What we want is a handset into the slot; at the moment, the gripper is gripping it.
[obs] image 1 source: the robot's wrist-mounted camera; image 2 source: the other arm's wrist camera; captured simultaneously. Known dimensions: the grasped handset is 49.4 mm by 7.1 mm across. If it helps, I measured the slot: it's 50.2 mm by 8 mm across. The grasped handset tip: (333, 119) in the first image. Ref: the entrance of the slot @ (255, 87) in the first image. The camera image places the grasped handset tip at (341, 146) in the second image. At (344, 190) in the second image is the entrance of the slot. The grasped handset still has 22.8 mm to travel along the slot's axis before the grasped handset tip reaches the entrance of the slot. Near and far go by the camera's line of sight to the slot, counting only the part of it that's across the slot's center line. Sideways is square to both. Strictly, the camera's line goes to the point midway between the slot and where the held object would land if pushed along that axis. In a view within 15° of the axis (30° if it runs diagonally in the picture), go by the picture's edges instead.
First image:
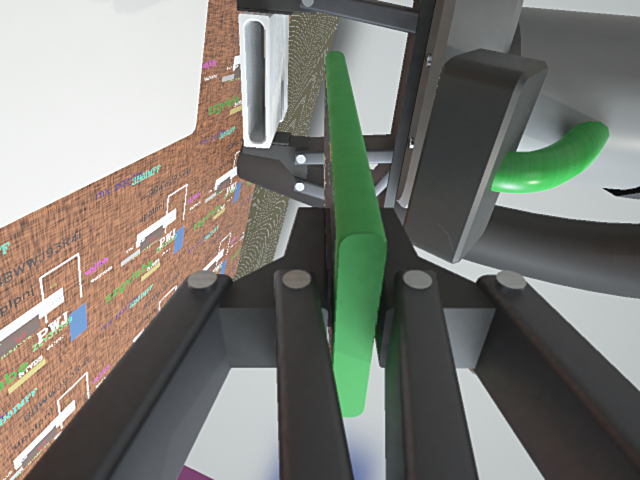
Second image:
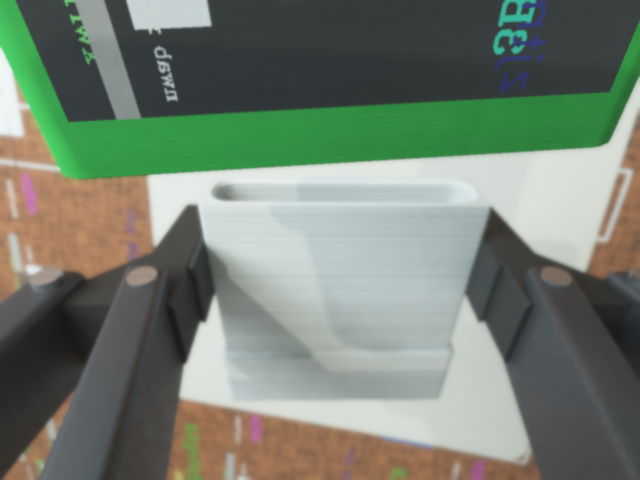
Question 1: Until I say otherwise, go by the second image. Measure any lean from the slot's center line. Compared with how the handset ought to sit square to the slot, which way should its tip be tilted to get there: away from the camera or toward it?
Toward it

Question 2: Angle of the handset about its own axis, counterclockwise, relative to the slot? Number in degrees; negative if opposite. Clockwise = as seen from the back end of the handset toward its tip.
3

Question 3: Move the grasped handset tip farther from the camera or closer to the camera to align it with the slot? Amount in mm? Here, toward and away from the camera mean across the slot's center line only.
34 mm farther

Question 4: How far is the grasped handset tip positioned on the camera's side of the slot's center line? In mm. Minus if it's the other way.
34

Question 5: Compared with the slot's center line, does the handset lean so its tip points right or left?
right

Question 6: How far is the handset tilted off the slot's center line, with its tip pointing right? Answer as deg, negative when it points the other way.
2

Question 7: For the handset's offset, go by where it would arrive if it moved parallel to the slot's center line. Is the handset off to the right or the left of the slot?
It's off to the left.
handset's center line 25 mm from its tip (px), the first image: (335, 147)
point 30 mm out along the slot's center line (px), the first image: (240, 108)
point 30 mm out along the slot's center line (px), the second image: (354, 14)
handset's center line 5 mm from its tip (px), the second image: (341, 91)
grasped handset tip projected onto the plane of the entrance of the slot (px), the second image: (332, 319)
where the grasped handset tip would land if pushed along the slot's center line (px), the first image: (334, 102)

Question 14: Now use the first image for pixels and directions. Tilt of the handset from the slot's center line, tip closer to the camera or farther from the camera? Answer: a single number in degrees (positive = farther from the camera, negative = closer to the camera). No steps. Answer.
-1
